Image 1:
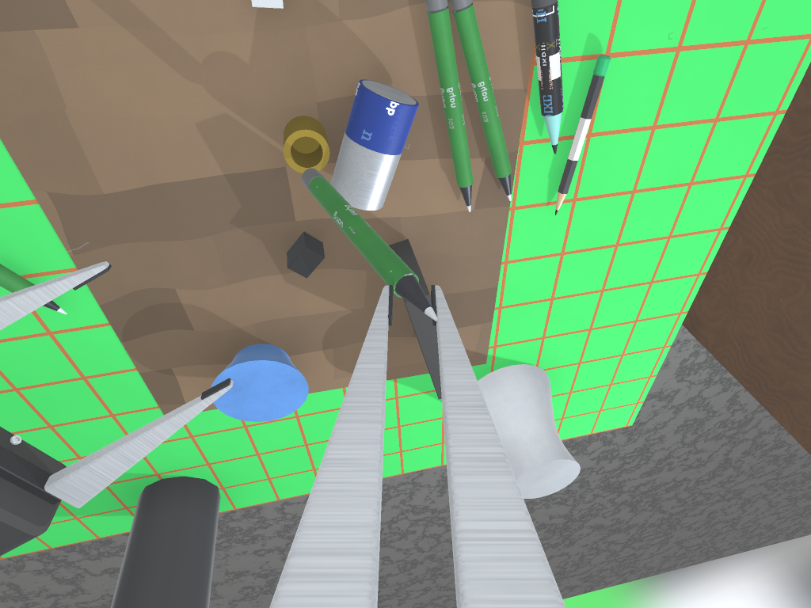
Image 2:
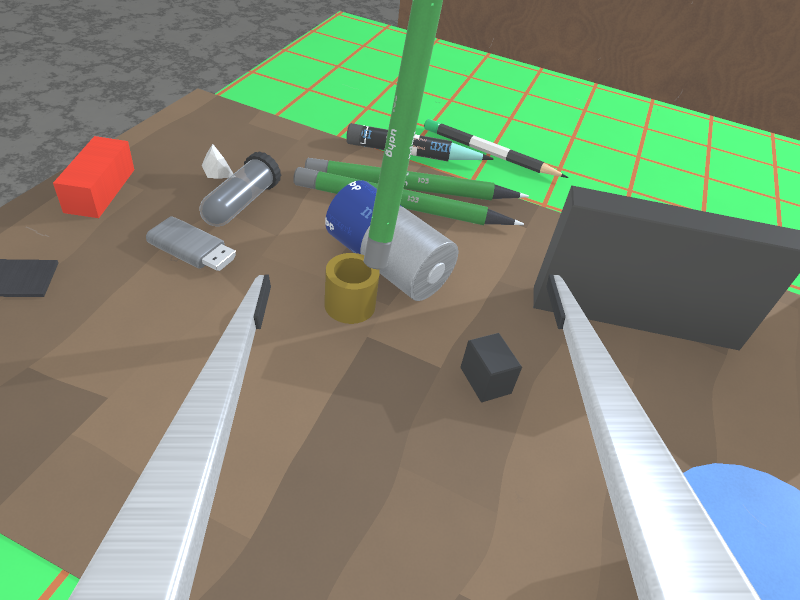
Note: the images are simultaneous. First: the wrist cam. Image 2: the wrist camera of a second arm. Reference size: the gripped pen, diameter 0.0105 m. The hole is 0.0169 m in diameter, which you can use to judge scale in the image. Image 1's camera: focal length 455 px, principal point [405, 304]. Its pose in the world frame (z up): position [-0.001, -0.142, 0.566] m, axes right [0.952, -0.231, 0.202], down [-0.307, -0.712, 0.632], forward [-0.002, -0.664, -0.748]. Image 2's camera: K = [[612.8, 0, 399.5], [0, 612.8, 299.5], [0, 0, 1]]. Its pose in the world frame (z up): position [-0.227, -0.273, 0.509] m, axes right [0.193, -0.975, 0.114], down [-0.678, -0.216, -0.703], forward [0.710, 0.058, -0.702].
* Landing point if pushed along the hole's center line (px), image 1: [309, 170]
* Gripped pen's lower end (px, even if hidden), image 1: [310, 177]
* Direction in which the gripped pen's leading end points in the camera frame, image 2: [-0.20, 0.85, 0.49]
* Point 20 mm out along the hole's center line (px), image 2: [355, 236]

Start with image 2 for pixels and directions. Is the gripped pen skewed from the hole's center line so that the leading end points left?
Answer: Yes
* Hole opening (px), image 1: [306, 152]
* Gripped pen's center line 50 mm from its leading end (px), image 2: [397, 153]
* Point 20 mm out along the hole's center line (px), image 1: [308, 167]
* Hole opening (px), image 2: [352, 270]
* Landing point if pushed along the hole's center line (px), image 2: [373, 278]
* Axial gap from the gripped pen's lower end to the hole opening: 8.3 mm

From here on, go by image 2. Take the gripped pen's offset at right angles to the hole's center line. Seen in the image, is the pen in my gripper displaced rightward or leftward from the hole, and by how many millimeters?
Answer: Rightward, 9.5 mm

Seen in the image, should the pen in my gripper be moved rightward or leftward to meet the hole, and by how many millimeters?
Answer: Leftward, 9.5 mm

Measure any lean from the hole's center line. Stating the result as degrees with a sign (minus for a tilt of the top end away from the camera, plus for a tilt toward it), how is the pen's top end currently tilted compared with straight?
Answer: -15°
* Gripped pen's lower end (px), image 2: [375, 264]

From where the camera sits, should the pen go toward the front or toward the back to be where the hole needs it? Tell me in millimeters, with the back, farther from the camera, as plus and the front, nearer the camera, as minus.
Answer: +3.8 mm

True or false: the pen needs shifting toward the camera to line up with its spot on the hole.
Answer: False

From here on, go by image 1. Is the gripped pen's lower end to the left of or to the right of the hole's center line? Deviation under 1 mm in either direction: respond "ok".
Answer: ok

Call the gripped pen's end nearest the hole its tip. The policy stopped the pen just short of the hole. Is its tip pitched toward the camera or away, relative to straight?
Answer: Its tip is pitched away from the camera.

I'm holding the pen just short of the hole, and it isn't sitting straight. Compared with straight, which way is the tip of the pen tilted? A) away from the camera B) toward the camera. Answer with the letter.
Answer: A
